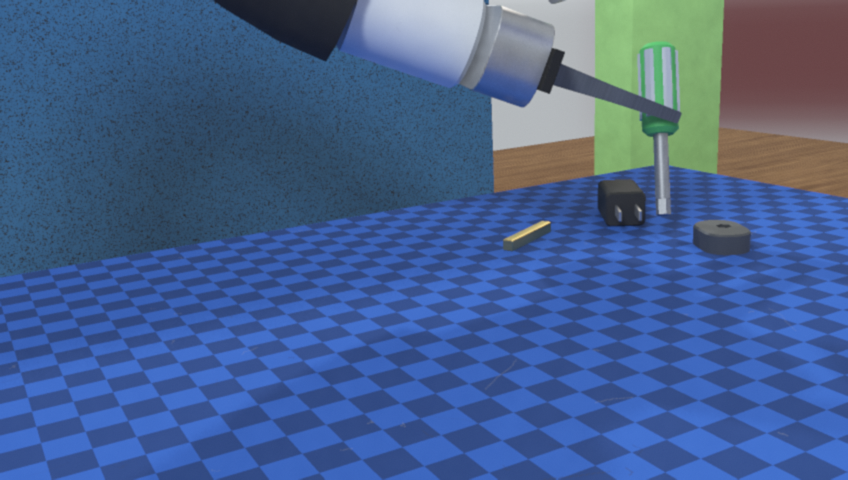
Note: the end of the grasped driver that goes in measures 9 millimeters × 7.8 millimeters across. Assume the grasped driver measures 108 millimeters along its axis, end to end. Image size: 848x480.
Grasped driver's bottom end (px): [663, 215]
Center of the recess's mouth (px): [723, 225]
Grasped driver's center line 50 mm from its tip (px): [660, 136]
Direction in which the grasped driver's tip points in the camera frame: [0.01, 1.00, -0.09]
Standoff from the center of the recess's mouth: 3 mm
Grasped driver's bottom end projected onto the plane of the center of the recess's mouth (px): [663, 219]
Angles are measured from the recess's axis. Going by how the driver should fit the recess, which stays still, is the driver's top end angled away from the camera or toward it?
The top end is angled 20 degrees away from the camera.
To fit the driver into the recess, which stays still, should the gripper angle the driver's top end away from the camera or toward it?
Angle the top end 20 degrees toward the camera.
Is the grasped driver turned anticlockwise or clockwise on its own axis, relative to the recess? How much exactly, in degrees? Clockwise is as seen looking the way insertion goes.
Unclear from this view: somewhere between 21° clockwise and 10° anticlockwise. A closer look or another angle would help.
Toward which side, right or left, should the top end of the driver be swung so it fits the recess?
right
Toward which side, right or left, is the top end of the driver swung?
left
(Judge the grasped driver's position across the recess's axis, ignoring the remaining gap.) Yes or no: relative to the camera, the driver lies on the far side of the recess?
Yes
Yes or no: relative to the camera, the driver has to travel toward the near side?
Yes
